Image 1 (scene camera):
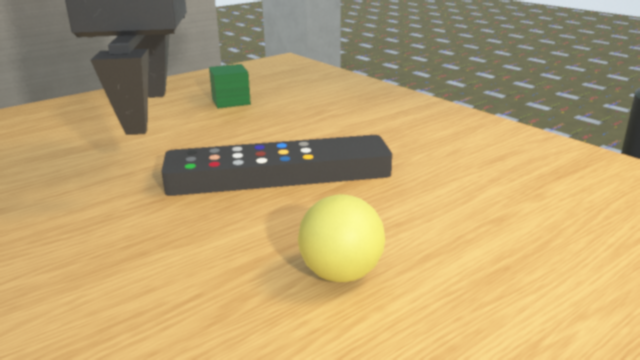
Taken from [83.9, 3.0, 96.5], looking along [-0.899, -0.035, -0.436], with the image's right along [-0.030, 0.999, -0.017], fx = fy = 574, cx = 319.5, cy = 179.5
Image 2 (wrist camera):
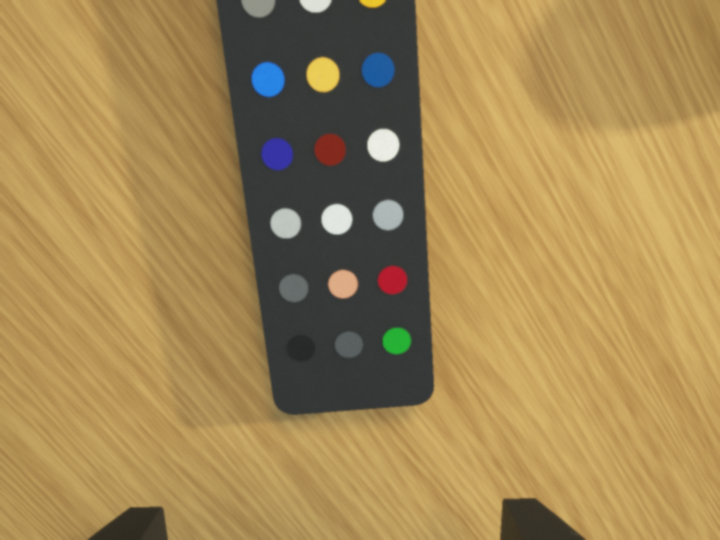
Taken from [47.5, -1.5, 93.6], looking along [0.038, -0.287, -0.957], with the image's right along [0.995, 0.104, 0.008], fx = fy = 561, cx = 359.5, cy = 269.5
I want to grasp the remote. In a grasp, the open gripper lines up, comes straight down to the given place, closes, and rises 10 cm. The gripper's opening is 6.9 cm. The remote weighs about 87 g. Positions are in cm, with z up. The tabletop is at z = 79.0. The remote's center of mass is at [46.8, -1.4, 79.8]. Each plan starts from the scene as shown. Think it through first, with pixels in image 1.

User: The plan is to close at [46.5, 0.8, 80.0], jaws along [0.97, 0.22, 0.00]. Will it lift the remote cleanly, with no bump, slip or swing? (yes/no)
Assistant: Open fingertips: [301, 141] and [318, 180]
Their height above the table: 1.0 cm
Way in: clear.
The fingers overlap it by 0.7 cm from their tips.
Width at the pads: 4.1 cm
Once gripped, the pads press on it head-on.
Weight: about 87 g
Center of mass: [278, 163], 2.1 cm horizontally from the middle of where it's gripped
The pads can hold that.
Answer: yes

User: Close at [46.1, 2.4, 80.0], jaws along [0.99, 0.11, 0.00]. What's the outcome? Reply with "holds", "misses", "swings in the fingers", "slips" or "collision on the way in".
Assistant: Open fingertips: [328, 139] and [337, 178]
Their height above the table: 1.0 cm
Way in: clear.
The fingers overlap it by 0.7 cm from their tips.
Width at the pads: 4.2 cm
Once gripped, the pads press on it head-on.
Weight: about 87 g
Center of mass: [278, 163], 3.9 cm horizontally from the middle of where it's gripped
The pads can hold that.
Answer: holds

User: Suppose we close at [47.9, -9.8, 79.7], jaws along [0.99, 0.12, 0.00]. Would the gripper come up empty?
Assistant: Open fingertips: [164, 152] and [148, 194]
Their height above the table: 0.7 cm
Way in: clear.
The fingers overlap it by 1.0 cm from their tips.
They only catch its edge, so the first finger pushes it aside.
Answer: Yes.

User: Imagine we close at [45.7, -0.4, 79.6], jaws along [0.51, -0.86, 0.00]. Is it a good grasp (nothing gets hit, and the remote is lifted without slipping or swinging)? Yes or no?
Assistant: Open fingertips: [250, 170] and [334, 150]
Their height above the table: 0.6 cm
Way in: a finger hits the remote at [251, 159].
Answer: No
